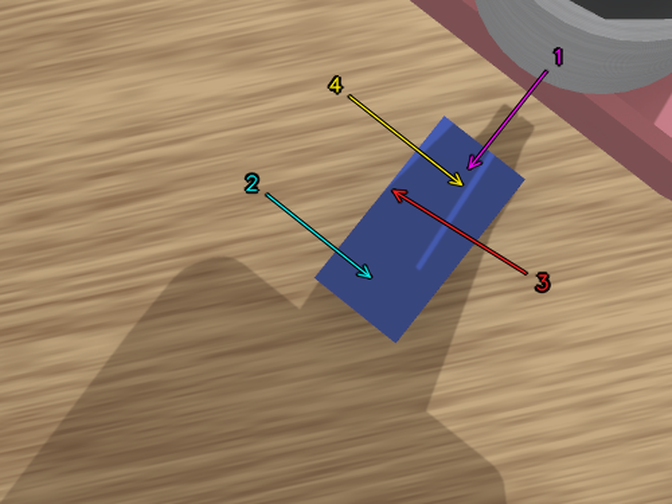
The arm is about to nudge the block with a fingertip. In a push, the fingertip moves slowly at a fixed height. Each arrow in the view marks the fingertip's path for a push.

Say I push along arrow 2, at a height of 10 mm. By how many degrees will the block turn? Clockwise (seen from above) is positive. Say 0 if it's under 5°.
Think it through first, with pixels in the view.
The push goes from (267, 194) to (369, 276).
In the view, it goes mostly right.
The center of mass is at (420, 230).
The push's line passes below the center of mass.
Pushing right, below the center of mass, turns it counterclockwise.
Answer: -28
